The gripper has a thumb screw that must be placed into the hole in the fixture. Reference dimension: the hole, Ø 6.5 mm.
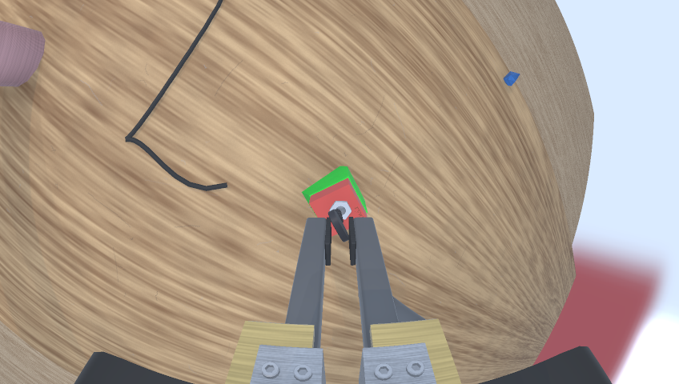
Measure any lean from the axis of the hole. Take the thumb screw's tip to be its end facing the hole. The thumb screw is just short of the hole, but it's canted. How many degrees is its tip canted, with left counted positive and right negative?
+4°
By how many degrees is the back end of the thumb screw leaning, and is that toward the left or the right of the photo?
4°, toward the right.
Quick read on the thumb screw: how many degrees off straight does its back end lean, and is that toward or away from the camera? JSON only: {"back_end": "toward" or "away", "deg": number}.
{"back_end": "toward", "deg": 8}
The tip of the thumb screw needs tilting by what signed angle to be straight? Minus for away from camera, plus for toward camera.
+8°
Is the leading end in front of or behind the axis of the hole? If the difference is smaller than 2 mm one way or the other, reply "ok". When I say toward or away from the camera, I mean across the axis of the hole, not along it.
ok
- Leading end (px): [336, 213]
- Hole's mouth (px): [340, 210]
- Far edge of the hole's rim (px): [340, 215]
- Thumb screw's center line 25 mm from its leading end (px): [339, 229]
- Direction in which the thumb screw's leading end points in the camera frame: [-0.06, -0.26, 0.96]
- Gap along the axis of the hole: 2.9 mm
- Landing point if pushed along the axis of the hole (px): [336, 211]
